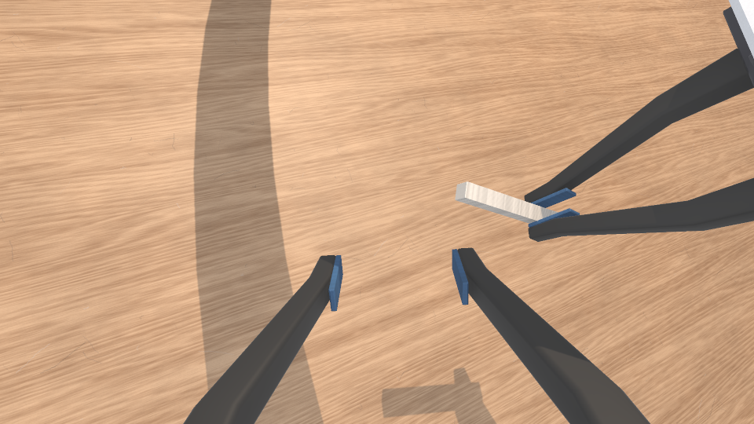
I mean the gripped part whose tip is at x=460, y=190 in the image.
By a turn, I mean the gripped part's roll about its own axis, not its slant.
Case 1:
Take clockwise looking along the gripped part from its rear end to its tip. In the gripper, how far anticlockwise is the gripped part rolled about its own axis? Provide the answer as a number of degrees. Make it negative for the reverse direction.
16
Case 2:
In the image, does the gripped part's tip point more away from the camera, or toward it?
toward
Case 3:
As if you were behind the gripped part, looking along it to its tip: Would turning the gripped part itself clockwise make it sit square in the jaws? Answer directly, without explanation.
yes
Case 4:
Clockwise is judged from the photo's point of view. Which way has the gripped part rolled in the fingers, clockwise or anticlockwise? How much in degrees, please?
16° clockwise
